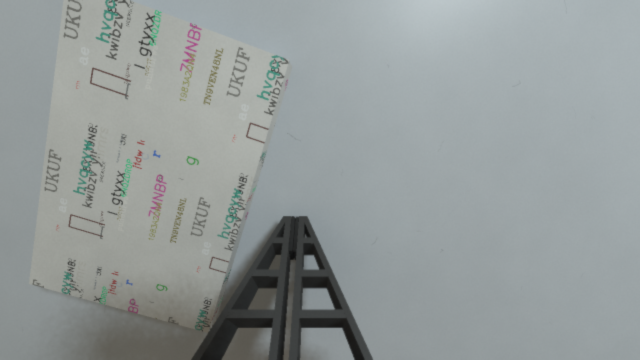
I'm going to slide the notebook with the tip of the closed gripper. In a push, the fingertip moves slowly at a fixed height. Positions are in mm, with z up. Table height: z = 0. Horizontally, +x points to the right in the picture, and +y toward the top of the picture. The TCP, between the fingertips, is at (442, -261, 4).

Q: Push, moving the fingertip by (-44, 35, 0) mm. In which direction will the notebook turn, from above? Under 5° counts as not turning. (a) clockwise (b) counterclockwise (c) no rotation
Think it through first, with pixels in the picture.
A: The push goes from (295, 221) to (201, 153).
In the picture, it goes mostly left.
The center of mass is at (156, 179).
The push's line passes above the center of mass.
Pushing left, above the center of mass, turns it counterclockwise.
Answer: b
